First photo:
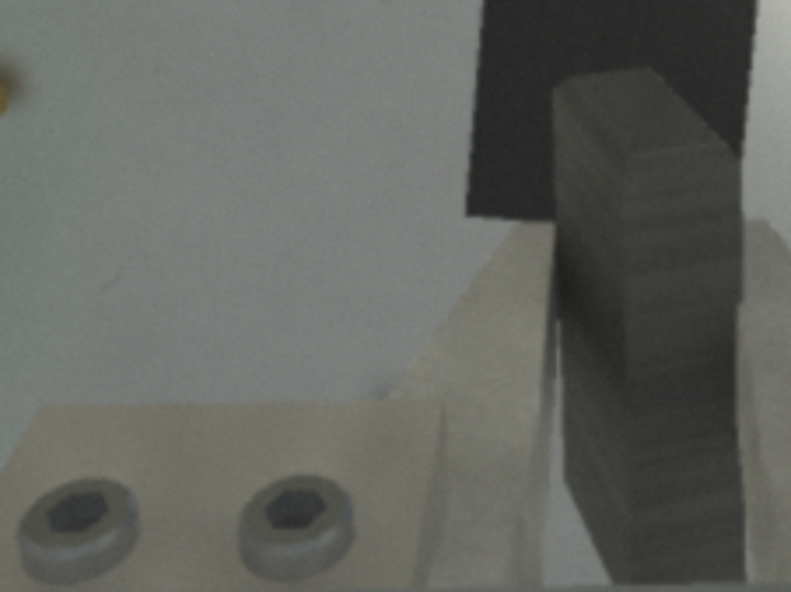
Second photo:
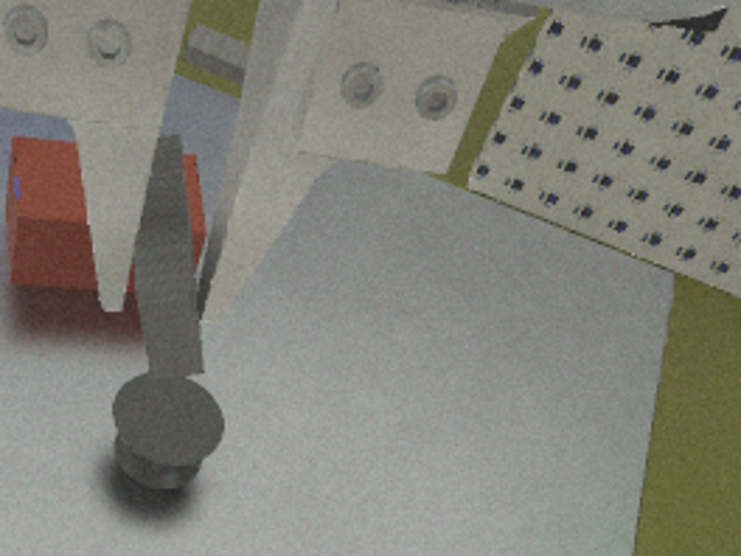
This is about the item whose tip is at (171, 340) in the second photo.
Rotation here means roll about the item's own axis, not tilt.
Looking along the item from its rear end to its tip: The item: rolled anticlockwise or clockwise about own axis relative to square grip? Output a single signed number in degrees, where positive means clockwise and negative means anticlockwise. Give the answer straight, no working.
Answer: 17.9
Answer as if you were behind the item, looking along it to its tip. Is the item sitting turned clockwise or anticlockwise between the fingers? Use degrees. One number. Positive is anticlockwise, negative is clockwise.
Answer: -17.9
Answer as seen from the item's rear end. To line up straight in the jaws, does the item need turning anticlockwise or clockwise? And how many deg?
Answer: Anticlockwise, 17.9°
